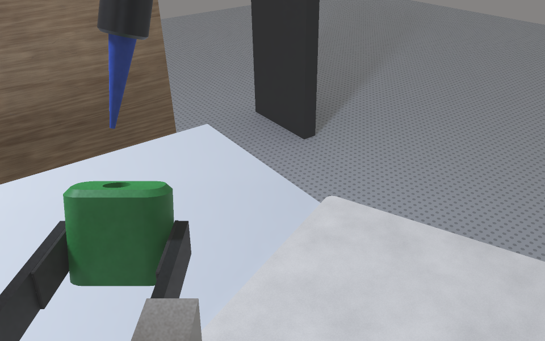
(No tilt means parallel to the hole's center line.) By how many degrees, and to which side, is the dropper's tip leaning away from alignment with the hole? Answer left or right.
9 degrees, left
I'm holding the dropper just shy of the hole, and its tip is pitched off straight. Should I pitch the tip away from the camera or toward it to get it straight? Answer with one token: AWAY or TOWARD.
TOWARD
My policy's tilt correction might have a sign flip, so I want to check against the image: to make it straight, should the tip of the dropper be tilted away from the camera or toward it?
The tip should be tilted toward the camera.
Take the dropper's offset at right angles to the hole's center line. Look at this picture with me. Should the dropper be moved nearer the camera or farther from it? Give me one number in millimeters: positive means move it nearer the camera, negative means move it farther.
-3.8 mm
